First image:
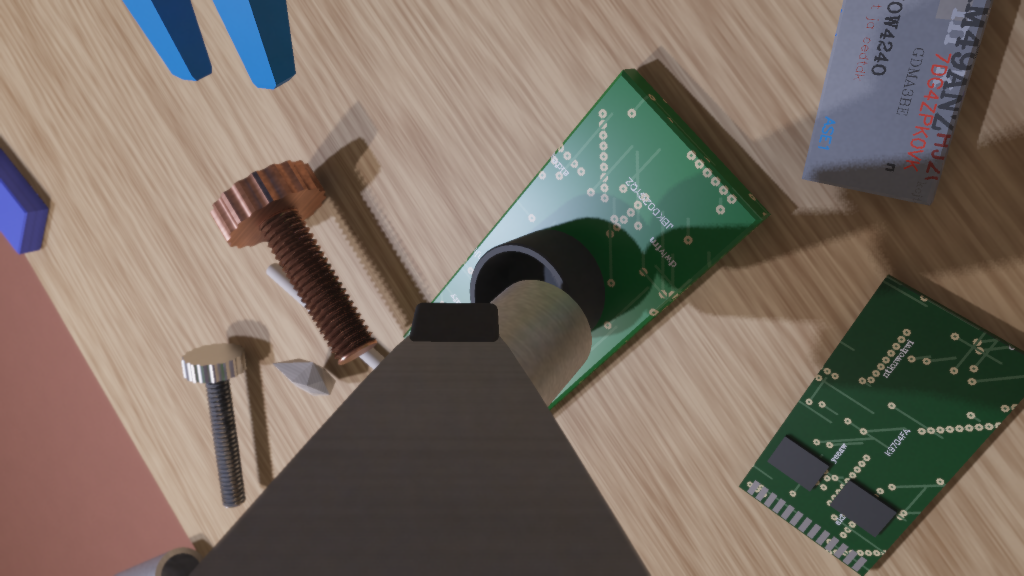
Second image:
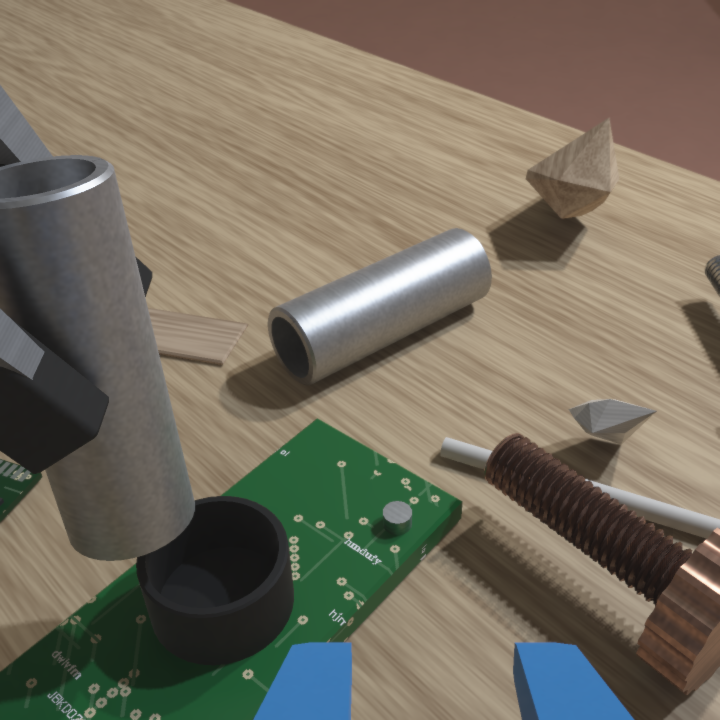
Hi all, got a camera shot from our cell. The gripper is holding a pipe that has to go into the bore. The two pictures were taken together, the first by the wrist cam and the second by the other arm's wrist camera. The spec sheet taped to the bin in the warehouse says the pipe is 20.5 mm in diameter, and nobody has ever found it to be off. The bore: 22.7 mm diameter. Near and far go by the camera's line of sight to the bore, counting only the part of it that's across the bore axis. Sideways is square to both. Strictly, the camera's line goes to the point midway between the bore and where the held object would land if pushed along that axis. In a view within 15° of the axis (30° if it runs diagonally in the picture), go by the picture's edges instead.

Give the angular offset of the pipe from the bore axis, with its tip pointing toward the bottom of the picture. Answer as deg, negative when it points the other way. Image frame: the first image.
-10.2
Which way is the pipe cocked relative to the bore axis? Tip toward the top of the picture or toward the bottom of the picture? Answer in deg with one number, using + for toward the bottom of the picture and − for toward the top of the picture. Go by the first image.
-10.2
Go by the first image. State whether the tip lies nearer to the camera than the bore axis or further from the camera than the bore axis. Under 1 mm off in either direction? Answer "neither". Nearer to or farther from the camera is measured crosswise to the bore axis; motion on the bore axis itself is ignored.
nearer
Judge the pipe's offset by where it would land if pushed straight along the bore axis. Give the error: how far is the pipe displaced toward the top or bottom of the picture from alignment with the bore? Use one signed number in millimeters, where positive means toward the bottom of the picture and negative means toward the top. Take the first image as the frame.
+6.6 mm
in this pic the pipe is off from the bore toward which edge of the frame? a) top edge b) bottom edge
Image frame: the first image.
b
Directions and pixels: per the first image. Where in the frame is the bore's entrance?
(518, 304)
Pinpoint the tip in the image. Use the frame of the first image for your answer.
(542, 328)
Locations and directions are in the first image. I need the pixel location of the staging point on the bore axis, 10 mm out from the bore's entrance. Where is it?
(490, 318)
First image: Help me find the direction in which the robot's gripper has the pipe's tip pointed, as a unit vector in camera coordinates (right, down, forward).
[0.49, -0.43, 0.76]
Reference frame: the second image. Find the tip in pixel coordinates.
(132, 517)
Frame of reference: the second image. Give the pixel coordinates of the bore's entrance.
(212, 551)
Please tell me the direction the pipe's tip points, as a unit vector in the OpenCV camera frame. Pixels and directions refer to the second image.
[0.09, 0.87, 0.49]
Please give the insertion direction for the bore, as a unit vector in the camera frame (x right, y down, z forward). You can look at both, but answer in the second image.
[0.02, 0.77, 0.63]
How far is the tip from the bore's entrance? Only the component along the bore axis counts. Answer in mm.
9.6 mm
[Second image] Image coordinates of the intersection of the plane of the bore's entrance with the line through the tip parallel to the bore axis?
(143, 554)
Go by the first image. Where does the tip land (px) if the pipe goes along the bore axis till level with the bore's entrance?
(567, 314)
